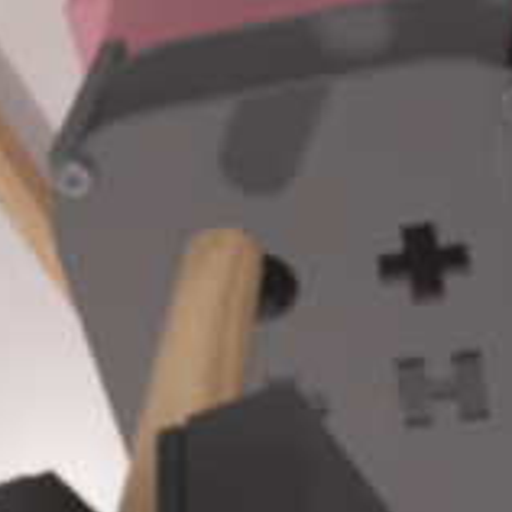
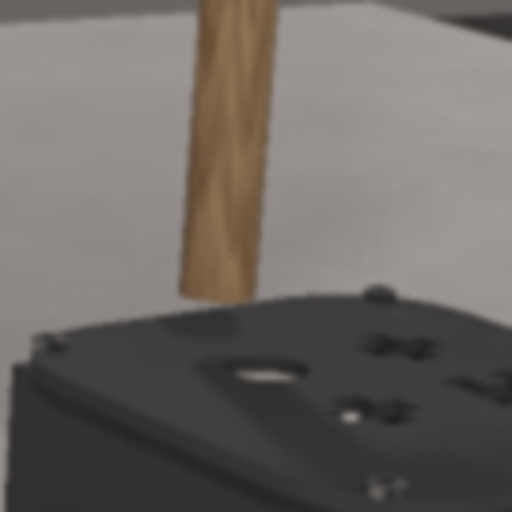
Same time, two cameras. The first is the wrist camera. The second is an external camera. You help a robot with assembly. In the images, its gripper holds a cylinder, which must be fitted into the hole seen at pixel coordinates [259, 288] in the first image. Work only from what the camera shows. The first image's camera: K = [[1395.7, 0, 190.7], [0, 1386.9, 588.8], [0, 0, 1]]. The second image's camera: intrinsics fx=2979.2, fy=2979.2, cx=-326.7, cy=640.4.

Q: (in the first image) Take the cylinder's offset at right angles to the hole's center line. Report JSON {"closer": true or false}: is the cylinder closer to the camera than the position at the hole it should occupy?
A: {"closer": true}
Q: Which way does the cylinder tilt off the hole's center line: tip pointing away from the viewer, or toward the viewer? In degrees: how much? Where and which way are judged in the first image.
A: away, 4°
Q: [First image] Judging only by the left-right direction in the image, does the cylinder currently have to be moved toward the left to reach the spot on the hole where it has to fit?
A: No
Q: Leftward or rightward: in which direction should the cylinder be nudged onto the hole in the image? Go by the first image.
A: Rightward
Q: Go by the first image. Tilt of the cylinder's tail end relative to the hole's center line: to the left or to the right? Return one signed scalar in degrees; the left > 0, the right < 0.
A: -1
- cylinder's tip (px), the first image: (222, 264)
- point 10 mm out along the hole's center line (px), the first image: (249, 334)
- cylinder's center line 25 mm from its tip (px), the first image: (196, 380)
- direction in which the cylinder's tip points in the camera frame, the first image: [0.12, -0.63, 0.77]
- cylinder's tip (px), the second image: (216, 295)
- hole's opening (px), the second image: (266, 367)
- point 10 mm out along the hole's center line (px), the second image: (274, 280)
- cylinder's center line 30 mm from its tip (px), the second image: (237, 23)
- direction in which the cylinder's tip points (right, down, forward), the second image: [-0.02, 0.95, 0.30]
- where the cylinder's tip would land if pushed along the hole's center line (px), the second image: (212, 352)
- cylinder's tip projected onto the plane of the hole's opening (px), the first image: (229, 234)
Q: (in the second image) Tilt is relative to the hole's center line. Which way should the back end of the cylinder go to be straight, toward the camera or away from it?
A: Toward the camera, by 4°.
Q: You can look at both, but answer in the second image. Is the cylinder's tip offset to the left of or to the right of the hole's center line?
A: left
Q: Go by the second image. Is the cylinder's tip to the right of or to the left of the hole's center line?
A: left
